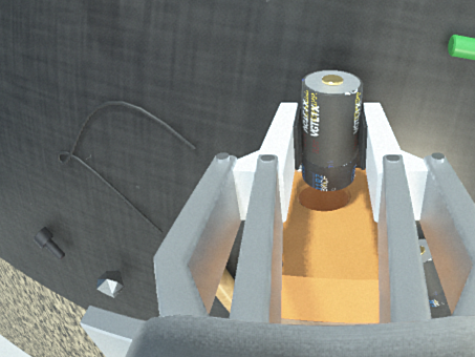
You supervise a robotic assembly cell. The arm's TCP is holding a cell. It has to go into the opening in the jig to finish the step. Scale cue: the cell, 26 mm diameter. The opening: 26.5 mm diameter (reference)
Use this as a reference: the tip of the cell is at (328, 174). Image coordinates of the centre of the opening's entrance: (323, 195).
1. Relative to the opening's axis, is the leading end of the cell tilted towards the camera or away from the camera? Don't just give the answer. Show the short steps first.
If it were straight, the cell would be seen about 59° from end-on
It's seen about 51° from end-on
Its tail end leans 59 - 51 = 8° towards the camera, so its leading end points away from the camera
=> Away
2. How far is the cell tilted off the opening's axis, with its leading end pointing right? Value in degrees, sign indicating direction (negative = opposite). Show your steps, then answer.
Leading end at (328, 174)
50 mm back along its center line: (332, 81)
If it were straight, that would be at (330, 75)
The difference has a component of 1.8 px right
At about 2.32 px/mm, that's 1.8 / 2.32 = 0.8 mm
Its tail end leans asin(0.8 / 50) = 1° that way, so its leading end points left
=> -1
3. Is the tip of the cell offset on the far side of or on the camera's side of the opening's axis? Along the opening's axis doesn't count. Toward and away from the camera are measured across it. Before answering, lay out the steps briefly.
Leading end at (328, 174), opening at (323, 195)
Gap along the axis ≈ 17.8 mm
Pushed straight in, it lands at (327, 203)
Its miss has a component of 8.3 px towards the camera
Scale that way ≈ 1.07 px/mm
Offset = 8.3 / 1.07 = 7.8 mm
=> Camera's side
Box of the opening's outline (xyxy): [298, 182, 348, 209]
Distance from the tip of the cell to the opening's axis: 8.0 mm
